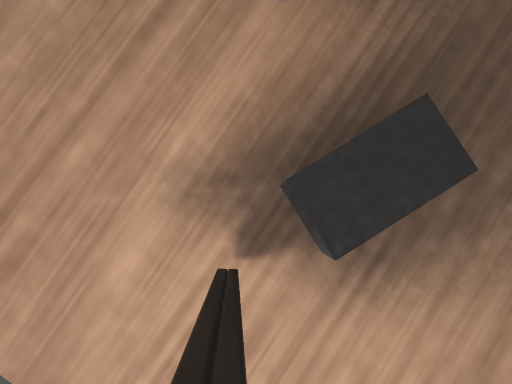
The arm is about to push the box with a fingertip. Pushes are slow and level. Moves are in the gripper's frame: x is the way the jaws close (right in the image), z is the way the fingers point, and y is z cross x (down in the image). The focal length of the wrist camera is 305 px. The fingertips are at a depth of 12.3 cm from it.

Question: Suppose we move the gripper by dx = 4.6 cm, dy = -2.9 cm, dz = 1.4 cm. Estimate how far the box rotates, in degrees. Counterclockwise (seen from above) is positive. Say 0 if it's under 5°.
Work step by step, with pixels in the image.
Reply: The push goes from (227, 276) to (342, 197).
In the image, it goes mostly right.
The center of mass is at (370, 178).
The push's line passes through the center of mass.
Pushing right, through the center of mass, slides it with almost no turn.
Answer: 0
